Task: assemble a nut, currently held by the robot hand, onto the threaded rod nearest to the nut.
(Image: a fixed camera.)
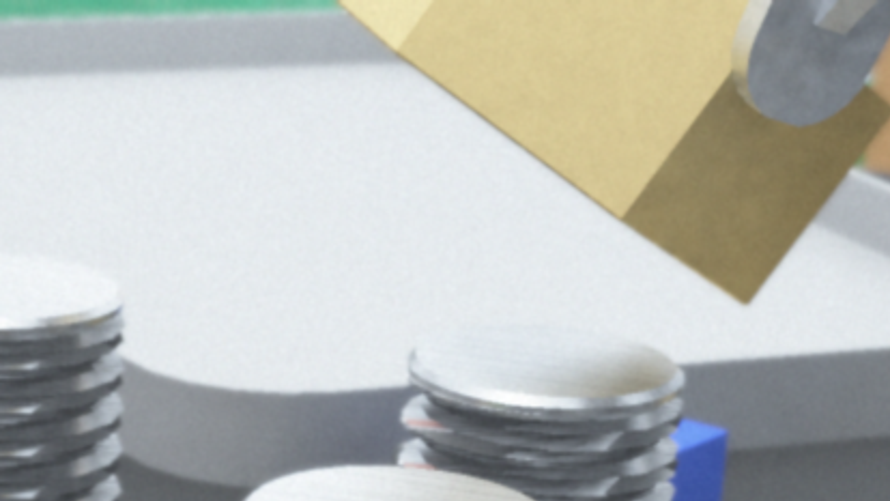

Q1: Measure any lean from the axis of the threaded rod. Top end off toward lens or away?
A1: away
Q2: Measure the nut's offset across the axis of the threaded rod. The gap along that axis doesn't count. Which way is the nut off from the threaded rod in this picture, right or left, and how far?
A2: Left, 2 mm
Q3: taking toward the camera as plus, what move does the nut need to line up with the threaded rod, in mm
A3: +10 mm
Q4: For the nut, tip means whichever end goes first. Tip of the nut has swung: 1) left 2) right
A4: 1
